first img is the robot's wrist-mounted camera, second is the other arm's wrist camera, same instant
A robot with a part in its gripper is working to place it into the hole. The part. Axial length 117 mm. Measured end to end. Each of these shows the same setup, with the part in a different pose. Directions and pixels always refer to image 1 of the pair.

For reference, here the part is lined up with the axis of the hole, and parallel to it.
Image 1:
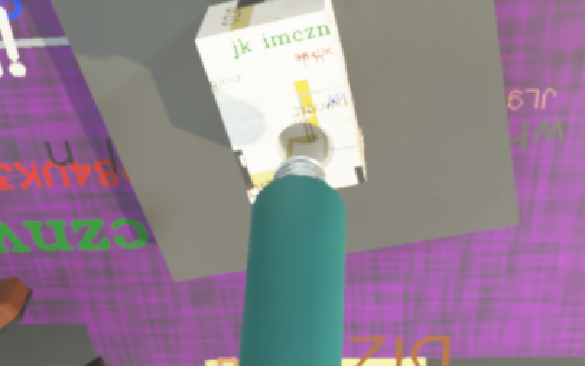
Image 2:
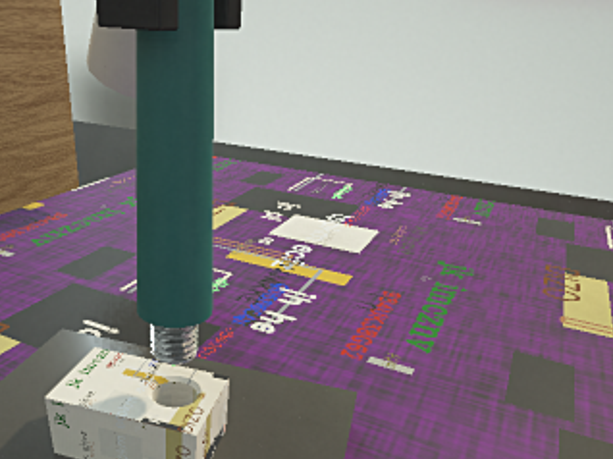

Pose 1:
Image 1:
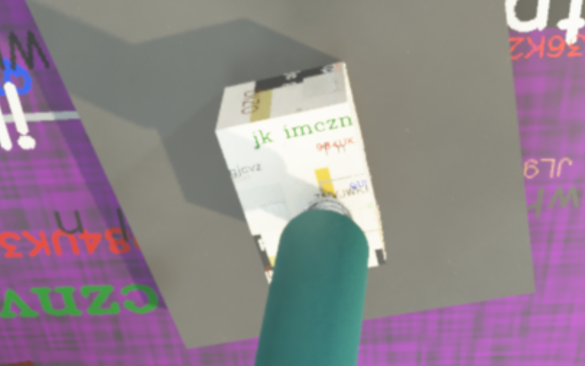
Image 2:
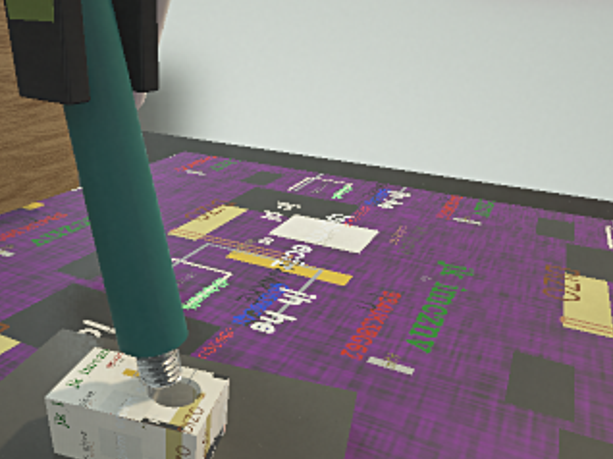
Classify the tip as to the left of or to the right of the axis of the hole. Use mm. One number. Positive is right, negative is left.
1.9

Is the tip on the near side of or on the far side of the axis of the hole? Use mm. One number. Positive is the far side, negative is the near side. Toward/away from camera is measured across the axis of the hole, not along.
-6.7
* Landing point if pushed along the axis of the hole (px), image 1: (328, 215)
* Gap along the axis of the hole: 2.5 mm
